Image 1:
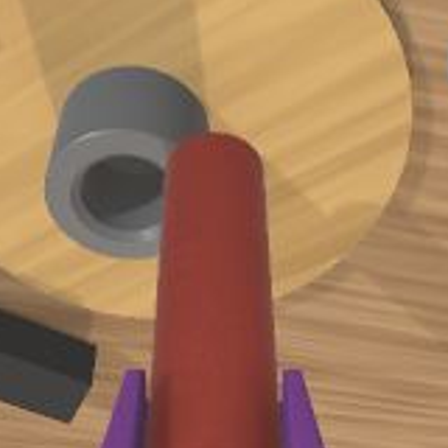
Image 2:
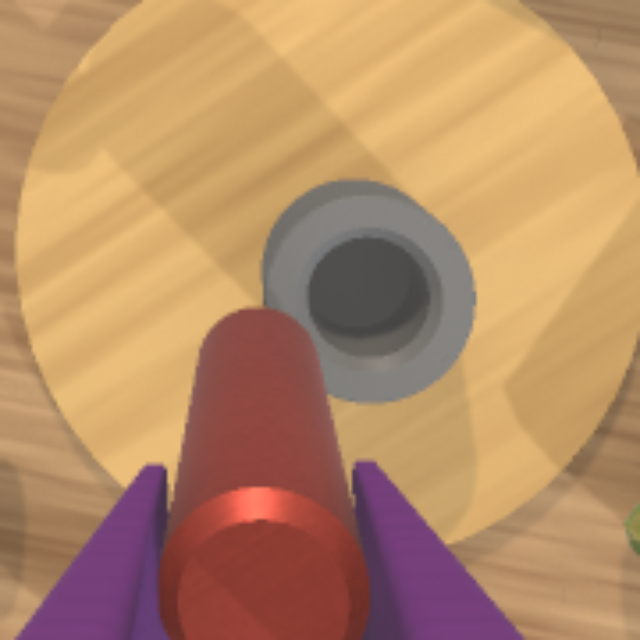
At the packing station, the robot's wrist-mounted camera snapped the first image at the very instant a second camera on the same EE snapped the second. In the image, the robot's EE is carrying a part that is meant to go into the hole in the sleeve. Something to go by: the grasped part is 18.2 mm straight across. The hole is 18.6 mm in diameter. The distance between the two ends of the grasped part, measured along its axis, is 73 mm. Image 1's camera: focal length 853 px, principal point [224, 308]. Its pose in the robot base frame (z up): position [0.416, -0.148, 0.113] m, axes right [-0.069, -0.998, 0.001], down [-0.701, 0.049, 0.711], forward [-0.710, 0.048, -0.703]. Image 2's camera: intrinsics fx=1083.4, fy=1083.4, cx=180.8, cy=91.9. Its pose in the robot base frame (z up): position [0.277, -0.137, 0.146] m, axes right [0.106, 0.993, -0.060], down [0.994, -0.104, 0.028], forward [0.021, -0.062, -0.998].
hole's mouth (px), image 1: [126, 200]
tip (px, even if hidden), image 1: [214, 167]
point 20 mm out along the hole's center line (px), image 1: [117, 270]
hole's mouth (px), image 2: [369, 300]
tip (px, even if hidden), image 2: [258, 364]
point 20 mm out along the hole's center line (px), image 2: [386, 333]
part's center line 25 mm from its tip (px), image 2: [259, 418]
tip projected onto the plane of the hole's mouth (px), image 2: [258, 360]
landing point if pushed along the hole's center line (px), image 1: [214, 162]
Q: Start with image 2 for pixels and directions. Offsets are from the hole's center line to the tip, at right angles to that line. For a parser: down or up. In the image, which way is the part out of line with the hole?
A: down
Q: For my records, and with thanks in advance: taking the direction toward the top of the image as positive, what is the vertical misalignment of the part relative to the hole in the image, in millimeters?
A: -9.5 mm
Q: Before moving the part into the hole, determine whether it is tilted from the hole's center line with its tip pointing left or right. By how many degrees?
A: 0°
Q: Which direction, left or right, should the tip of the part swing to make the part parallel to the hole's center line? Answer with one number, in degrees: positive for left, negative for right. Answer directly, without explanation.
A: 0
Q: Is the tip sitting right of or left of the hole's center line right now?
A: left
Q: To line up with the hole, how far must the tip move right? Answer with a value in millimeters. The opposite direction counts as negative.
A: 16.7
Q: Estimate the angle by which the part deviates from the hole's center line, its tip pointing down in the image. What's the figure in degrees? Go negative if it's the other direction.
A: 0
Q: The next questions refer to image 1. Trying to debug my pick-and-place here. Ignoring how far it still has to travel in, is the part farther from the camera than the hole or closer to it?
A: Closer
